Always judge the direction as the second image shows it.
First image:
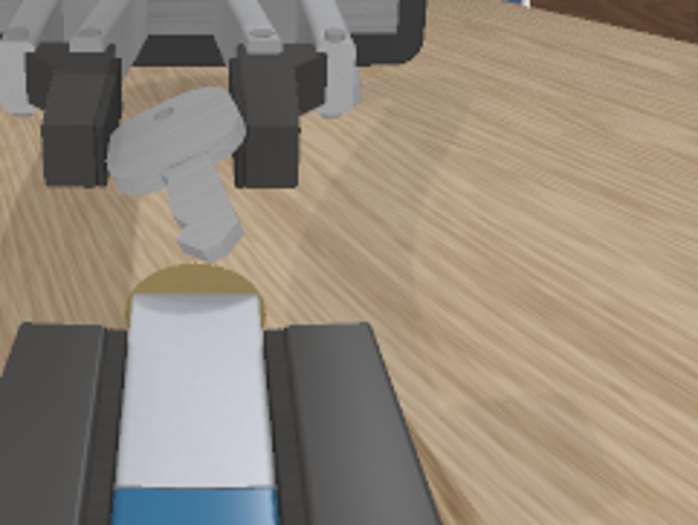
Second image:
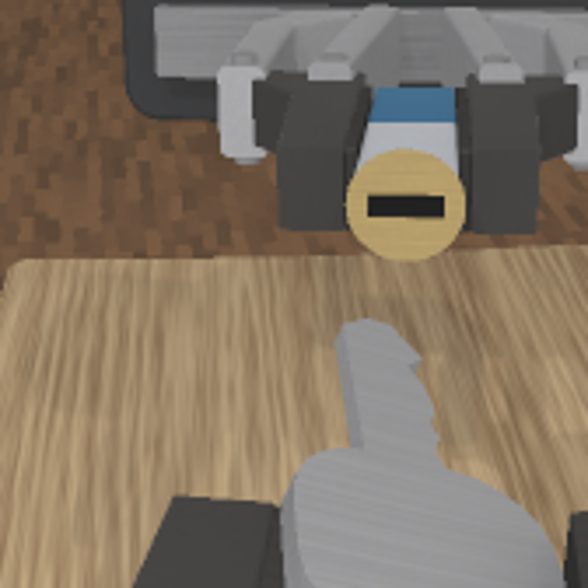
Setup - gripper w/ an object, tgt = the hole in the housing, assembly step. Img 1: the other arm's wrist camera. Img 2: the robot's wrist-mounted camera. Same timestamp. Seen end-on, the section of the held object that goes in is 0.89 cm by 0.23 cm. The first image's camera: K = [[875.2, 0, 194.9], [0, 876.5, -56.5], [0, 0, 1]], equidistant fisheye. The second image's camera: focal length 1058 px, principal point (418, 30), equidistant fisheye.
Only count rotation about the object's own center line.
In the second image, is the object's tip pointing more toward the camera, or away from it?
Away

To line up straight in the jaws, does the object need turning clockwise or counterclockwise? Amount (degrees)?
Counterclockwise, 24 degrees

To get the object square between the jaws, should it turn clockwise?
No
